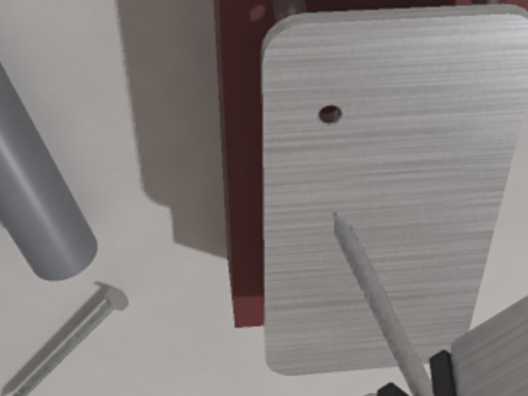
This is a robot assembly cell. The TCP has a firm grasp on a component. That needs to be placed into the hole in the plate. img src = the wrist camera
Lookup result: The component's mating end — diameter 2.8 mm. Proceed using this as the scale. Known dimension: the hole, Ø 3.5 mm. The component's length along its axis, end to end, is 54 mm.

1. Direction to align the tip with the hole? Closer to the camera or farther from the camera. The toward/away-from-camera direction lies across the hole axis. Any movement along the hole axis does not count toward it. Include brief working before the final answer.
Tip at x=334, y=213, hole at x=329, y=115
Gap along the axis ≈ 25.2 mm
Pushed straight in, it lands at x=311, y=98
Its miss has a component of 20.8 px closer to the camera
Scale that way ≈ 5.1 px/mm
Offset = 20.8 / 5.1 = 4.1 mm
Answer: Farther

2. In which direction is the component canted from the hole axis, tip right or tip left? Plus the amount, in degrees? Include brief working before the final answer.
Tip at x=334, y=213
30 mm back along its center line: x=412, y=368
If it were straight, that would be at x=369, y=386
The difference has a component of 45.2 px right
At about 8.23 px/mm, that's 45.2 / 8.23 = 5.5 mm
Its back end leans asin(5.5 / 30) = 11° that way, so its tip points left
Answer: Left, 11°

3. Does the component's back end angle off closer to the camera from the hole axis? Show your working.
If it were straight, the component would be seen about 45° from end-on
It's seen about 44° from end-on
Its back end leans 45 - 44 = 1° closer to the camera, so its tip points farther from the camera
Answer: Yes
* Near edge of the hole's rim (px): x=328, y=106
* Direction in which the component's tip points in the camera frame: [-0.30, -0.73, 0.62]
